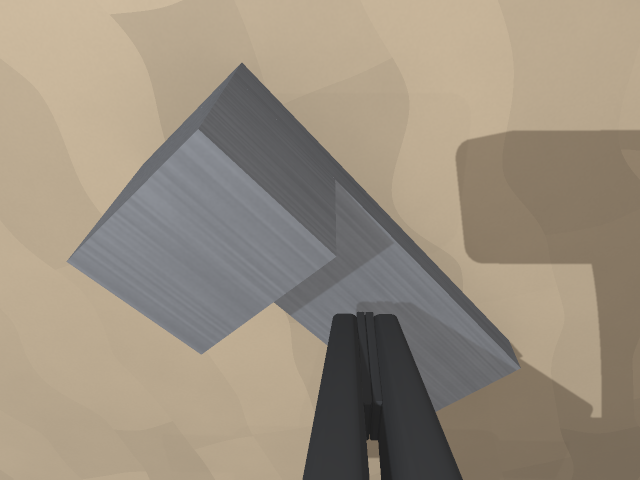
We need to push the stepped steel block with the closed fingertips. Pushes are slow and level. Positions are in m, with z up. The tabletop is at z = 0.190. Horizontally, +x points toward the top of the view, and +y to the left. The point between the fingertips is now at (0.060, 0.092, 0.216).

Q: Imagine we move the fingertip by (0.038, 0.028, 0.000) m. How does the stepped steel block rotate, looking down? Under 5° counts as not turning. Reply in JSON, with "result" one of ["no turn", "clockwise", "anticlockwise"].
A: {"result": "no turn"}

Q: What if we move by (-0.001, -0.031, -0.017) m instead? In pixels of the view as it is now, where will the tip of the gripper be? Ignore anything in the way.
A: (465, 295)
